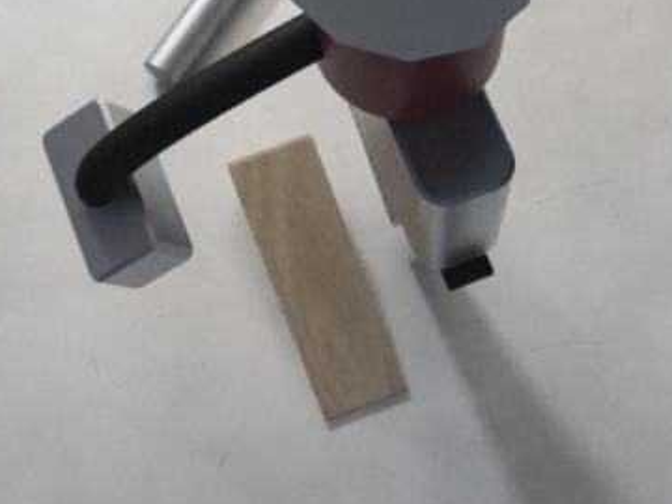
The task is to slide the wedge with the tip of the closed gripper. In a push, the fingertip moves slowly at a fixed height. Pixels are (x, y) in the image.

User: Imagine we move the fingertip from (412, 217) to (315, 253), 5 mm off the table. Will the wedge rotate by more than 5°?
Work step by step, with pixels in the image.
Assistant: In the image, it goes mostly left.
The center of mass is at (306, 250). Projected to the push's height, it's at (307, 256).
The push's line passes through the center of mass.
Pushing left, through the center of mass, slides it with almost no turn.
Answer: No
